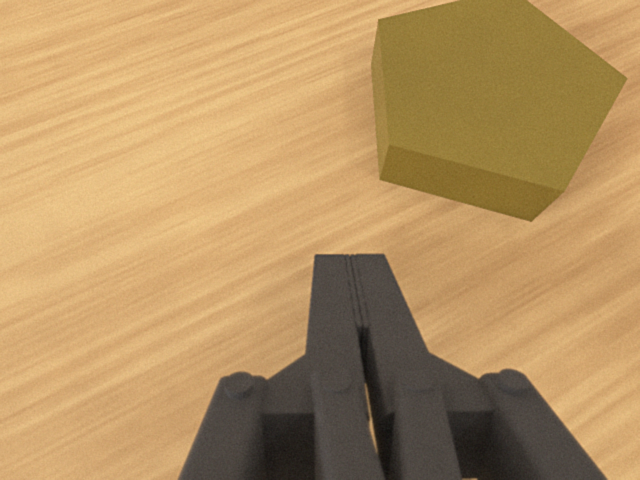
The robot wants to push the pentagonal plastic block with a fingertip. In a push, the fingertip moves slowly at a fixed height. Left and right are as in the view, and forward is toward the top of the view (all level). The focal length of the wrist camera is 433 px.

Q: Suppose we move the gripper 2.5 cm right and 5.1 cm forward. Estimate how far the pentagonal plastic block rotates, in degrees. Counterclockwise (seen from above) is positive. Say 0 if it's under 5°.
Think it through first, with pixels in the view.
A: The push goes from (348, 279) to (422, 127).
In the view, it goes mostly up.
The center of mass is at (481, 99).
The push's line passes left of the center of mass.
Pushing up, left of the center of mass, turns it clockwise.
Answer: -9

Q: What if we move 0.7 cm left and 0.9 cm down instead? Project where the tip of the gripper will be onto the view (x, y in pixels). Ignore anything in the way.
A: (322, 288)

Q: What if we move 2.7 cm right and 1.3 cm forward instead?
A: (441, 235)

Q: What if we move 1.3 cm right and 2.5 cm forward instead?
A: (389, 199)
